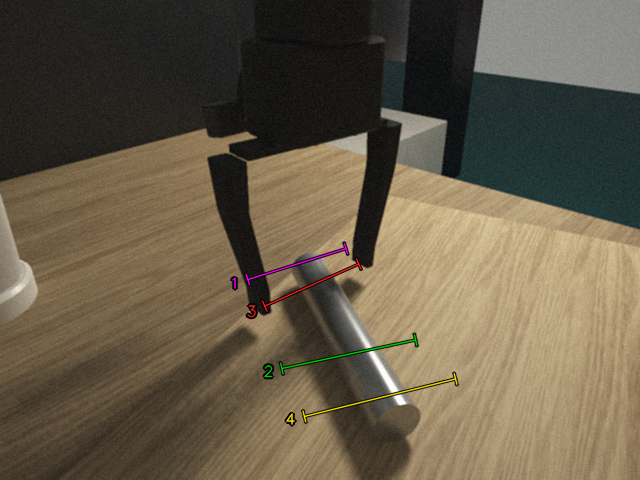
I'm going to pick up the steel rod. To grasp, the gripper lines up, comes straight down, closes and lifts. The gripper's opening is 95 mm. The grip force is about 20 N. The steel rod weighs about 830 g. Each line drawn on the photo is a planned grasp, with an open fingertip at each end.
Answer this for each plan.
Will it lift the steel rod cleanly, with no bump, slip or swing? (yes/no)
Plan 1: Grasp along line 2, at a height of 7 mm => yes
